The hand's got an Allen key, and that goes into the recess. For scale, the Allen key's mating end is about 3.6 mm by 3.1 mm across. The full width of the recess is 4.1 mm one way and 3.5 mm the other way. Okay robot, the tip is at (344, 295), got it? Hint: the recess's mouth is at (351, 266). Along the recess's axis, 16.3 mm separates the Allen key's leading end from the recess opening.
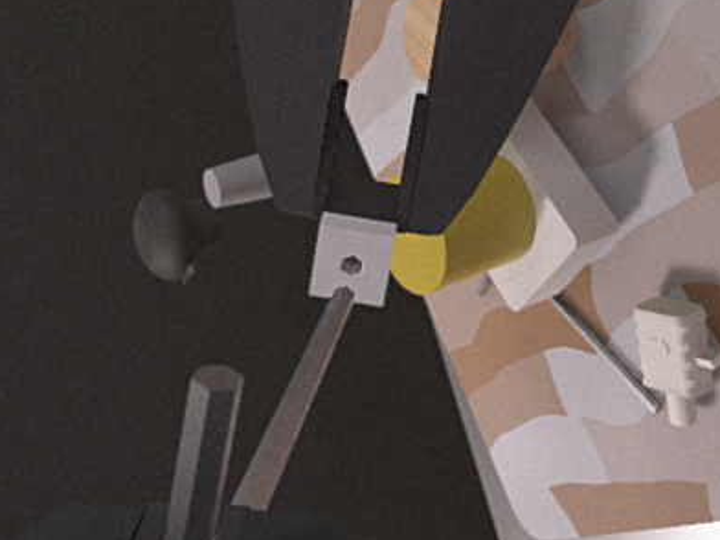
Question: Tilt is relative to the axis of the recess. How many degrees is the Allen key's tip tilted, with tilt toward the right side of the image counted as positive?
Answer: 6°

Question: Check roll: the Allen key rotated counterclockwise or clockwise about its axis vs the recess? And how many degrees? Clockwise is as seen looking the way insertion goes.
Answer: 1 degree clockwise

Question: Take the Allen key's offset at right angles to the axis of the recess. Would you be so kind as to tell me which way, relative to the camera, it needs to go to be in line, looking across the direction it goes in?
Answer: Away from the camera

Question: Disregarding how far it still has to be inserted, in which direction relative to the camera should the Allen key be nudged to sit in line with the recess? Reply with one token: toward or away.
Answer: away

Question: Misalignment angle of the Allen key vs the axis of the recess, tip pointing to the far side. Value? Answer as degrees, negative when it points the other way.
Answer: 6
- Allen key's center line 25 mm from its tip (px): (309, 371)
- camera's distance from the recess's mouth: 16.1 cm
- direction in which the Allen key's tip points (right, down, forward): [0.09, -0.20, 0.98]
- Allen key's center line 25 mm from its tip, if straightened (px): (327, 393)
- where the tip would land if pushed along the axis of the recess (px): (352, 247)
